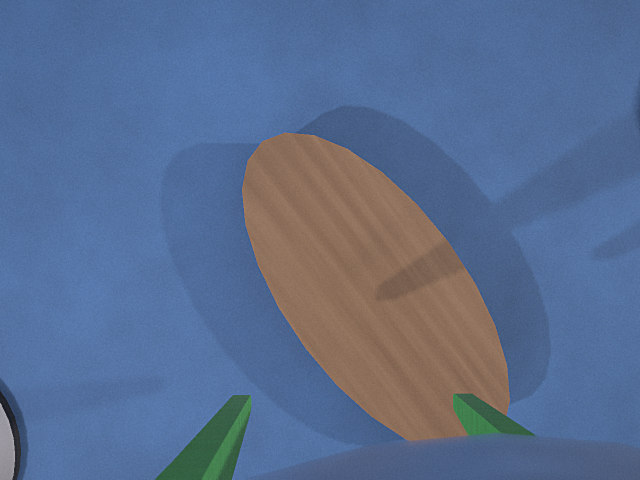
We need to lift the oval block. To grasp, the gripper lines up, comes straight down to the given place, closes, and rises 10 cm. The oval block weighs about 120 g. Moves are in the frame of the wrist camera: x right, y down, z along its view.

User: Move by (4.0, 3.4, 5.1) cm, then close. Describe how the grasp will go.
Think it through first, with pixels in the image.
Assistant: Open fingertips: (366, 441) and (513, 440)
Their height above the table: 1.7 cm
Way in: clear.
The fingers overlap it by 0.7 cm from their tips.
They meet a corner or a slope.
That's too steep for friction to hold.
Answer: It slips out as the fingers close.

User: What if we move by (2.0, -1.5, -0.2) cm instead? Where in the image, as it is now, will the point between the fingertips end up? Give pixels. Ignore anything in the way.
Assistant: (419, 354)
